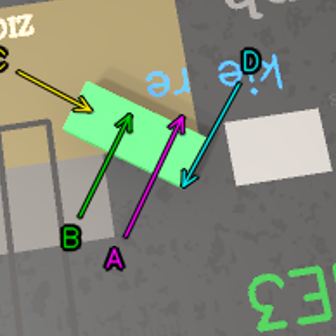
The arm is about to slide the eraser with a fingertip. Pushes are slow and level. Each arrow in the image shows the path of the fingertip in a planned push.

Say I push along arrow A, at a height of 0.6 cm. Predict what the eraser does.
It slides, and turns counterclockwise by about 55° (seen from above).
